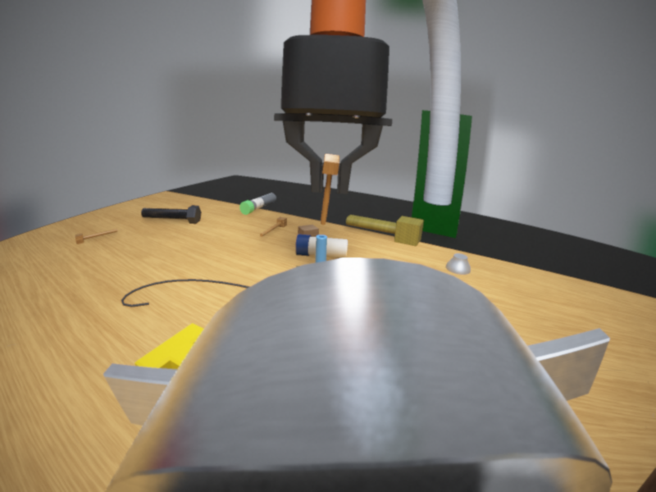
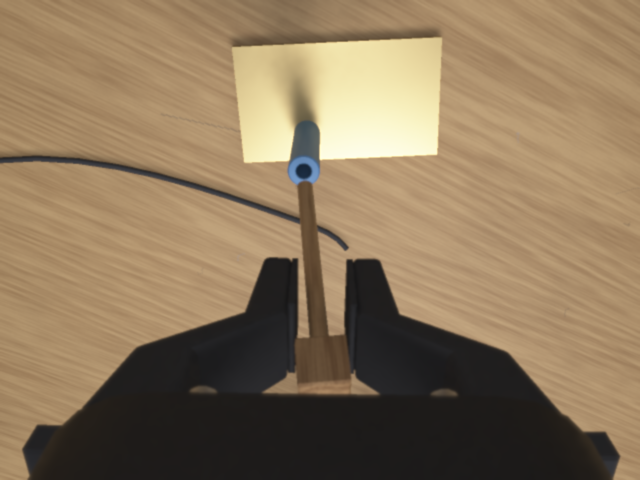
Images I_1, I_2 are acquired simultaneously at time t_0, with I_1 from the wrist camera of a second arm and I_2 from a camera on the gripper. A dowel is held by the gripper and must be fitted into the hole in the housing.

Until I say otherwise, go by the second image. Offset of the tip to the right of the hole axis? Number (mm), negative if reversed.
1
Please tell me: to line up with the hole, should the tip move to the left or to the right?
left
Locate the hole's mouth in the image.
(303, 171)
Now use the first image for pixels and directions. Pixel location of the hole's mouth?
(321, 236)
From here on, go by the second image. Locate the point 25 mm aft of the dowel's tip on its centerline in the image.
(311, 252)
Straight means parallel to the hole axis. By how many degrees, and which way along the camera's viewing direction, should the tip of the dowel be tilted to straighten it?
22.3° away from the camera
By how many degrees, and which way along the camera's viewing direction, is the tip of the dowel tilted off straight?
22.3° toward the camera
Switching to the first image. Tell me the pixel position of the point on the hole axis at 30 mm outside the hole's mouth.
(323, 203)
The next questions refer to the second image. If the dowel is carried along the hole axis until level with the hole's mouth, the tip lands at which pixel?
(306, 172)
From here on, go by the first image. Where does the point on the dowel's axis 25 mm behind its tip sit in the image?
(326, 200)
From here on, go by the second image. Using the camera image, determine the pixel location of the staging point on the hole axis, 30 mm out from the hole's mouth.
(300, 208)
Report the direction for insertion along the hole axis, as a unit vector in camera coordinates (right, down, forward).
[0.00, -0.43, 0.90]
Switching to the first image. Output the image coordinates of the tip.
(323, 223)
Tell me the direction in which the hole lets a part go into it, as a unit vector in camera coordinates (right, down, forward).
[-0.04, 0.93, 0.36]
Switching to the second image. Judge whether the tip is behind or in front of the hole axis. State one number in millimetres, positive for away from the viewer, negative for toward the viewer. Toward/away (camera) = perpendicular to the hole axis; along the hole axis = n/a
0
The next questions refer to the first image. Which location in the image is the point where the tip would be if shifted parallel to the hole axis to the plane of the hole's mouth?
(322, 236)
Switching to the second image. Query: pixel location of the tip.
(304, 186)
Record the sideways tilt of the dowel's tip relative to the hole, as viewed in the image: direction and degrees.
Left, 6.9°
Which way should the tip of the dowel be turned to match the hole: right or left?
Right
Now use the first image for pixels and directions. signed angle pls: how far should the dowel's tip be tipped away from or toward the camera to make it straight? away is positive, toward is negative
-23.0°
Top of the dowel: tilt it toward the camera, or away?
Away
